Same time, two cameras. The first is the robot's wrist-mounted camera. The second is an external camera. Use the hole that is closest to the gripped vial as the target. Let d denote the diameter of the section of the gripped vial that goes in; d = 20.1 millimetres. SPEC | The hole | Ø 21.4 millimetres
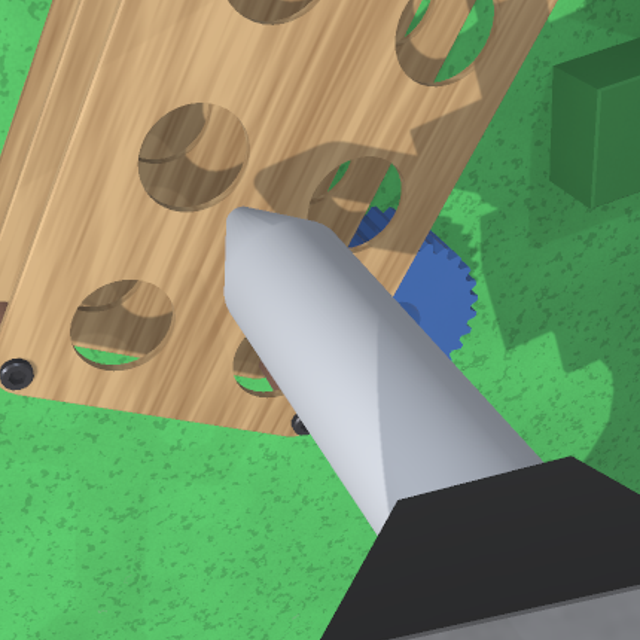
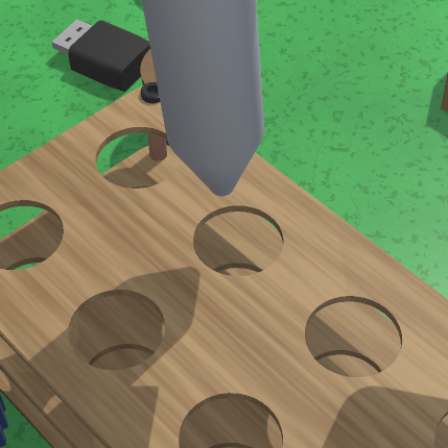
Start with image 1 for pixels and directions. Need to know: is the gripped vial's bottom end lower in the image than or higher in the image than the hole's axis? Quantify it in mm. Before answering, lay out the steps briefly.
Tip at (240, 219), hole at (194, 159)
Gap along the axis ≈ 19.3 mm
Pushed straight in, it lands at (205, 173)
Its miss has a component of 15.3 px down in the image
Scale that way ≈ 5.02 px/mm
Offset = 15.3 / 5.02 = 3.0 mm
=> lower, 3.0 mm
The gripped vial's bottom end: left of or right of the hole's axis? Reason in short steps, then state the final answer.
Tip at (240, 219), hole at (194, 159)
Gap along the axis ≈ 19.3 mm
Pushed straight in, it lands at (205, 173)
Its miss has a component of 10.7 px right
Scale that way ≈ 5.24 px/mm
Offset = 10.7 / 5.24 = 2.0 mm
=> right
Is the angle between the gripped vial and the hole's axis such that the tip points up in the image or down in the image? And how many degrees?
up, 3 deg
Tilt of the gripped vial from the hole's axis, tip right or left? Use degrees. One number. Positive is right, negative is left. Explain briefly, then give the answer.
Tip at (240, 219)
50 mm back along its center line: (388, 410)
If it were straight, that would be at (372, 396)
The difference has a component of 19.4 px right
At about 7.29 px/mm, that's 19.4 / 7.29 = 2.7 mm
Its back end leans asin(2.7 / 50) = 3° that way, so its tip points left
=> -3
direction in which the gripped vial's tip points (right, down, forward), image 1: [-0.34, -0.56, 0.76]
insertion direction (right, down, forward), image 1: [-0.28, -0.52, 0.81]
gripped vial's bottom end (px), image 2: (222, 187)
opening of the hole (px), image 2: (238, 239)
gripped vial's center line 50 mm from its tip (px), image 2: (199, 5)
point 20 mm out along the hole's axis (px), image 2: (238, 183)
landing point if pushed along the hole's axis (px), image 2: (222, 242)
